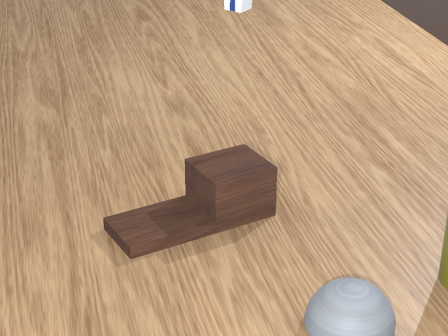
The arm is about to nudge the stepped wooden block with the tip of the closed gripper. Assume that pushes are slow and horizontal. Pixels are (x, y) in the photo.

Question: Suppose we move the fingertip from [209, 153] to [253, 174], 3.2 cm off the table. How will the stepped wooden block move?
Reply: It slides, and turns clockwise by about 30° (seen from above).
